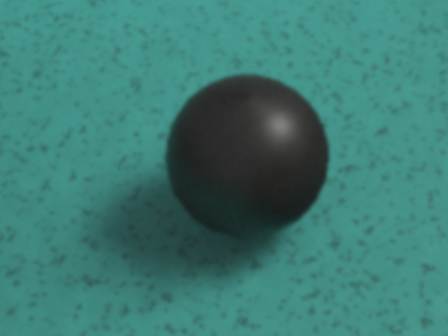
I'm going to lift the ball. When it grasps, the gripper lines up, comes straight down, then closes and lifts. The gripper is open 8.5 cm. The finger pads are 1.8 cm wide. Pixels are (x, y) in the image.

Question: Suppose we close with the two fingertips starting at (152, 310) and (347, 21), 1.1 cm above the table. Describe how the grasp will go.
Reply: It's held firmly, and lifts cleanly.
